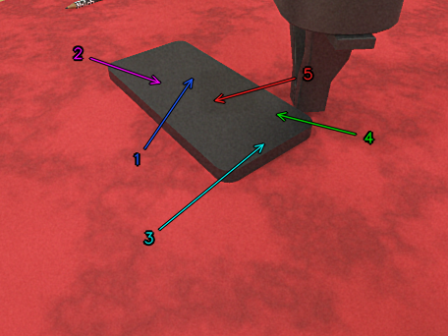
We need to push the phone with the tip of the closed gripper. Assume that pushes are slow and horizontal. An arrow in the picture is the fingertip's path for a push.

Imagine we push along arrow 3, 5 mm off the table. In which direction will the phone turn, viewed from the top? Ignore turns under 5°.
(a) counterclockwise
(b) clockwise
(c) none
a
